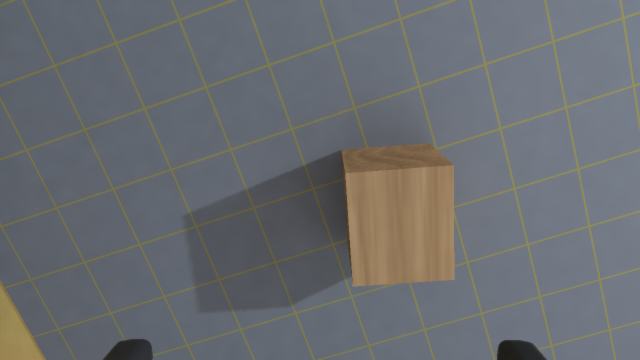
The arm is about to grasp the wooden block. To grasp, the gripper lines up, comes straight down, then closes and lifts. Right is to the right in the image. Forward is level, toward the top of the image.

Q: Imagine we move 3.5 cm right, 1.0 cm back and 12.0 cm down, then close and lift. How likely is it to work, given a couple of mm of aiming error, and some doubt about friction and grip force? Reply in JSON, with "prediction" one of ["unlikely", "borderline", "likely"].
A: {"prediction": "likely"}
